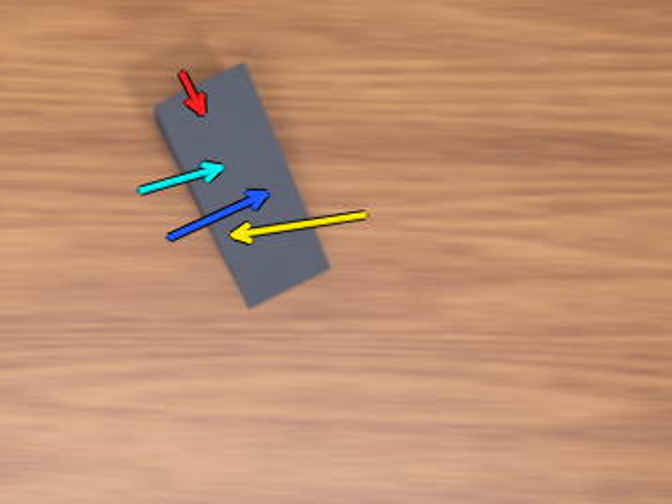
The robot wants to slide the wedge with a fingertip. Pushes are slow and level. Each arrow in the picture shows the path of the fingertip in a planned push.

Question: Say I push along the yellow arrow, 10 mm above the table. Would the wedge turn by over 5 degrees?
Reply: Yes
